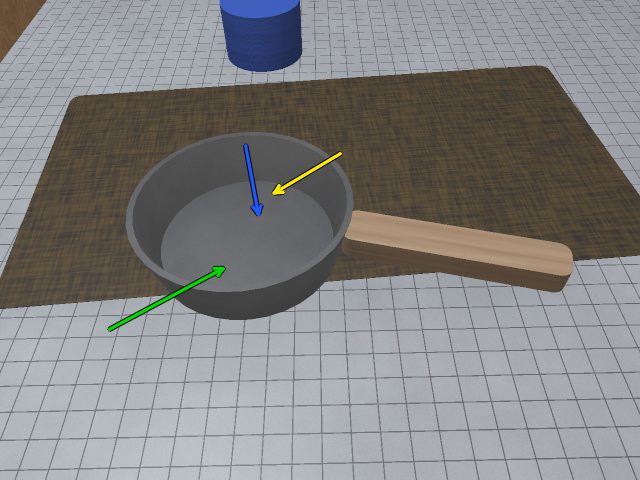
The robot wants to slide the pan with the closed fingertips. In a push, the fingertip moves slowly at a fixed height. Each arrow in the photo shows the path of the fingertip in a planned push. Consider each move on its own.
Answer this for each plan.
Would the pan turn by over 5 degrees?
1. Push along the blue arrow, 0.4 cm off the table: No.
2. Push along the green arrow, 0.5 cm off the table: No.
